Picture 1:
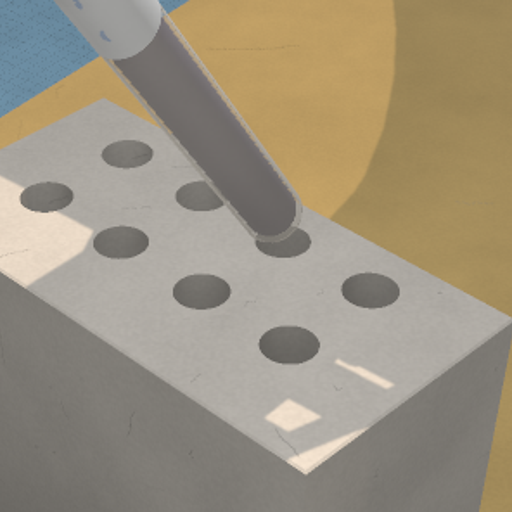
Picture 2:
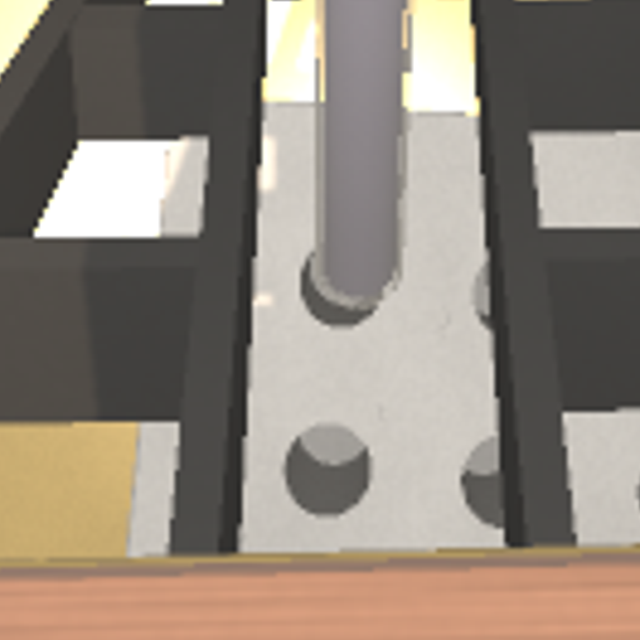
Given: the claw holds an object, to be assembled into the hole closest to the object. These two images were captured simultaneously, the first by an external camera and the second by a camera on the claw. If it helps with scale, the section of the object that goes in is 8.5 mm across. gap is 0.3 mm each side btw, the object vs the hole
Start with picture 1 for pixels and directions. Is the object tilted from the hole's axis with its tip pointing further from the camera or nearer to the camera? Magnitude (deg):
Further, 29°
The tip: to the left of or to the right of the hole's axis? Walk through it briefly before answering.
Tip at [275, 216], hole at [289, 344]
Gap along the axis ≈ 22.7 mm
Pushed straight in, it lands at [271, 345]
Its miss has a component of 17.8 px to the left
Scale that way ≈ 6.72 px/mm
Offset = 17.8 / 6.72 = 2.6 mm
Answer: Left
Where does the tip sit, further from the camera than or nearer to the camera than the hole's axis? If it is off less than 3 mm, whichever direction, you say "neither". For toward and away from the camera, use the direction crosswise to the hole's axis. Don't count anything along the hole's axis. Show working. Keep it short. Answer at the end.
Tip at [275, 216], hole at [289, 344]
Gap along the axis ≈ 22.7 mm
Pushed straight in, it lands at [271, 345]
Its miss has a component of 1.4 px nearer to the camera
Scale that way ≈ 4.28 px/mm
Offset = 1.4 / 4.28 = 0.3 mm
Answer: neither
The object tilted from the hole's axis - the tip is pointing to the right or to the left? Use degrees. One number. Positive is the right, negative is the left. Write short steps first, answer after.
Tip at [275, 216]
30 mm back along its center line: [188, 104]
If it were straight, that would be at [282, 9]
The difference has a component of 88.8 px to the left
At about 8.29 px/mm, that's 88.8 / 8.29 = 10.7 mm
Its rear end leans asin(10.7 / 30) = 21° that way, so its tip points to the right
Answer: 21
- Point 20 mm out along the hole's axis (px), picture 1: [294, 232]
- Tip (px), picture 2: [358, 273]
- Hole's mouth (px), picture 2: [342, 282]
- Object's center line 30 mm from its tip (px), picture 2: [362, 79]
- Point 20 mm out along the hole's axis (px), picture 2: [339, 292]
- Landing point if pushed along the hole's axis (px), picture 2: [359, 264]
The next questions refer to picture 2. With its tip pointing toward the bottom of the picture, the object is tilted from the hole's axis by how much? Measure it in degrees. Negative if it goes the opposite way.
35
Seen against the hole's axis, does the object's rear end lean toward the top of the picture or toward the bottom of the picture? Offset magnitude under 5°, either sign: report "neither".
Up
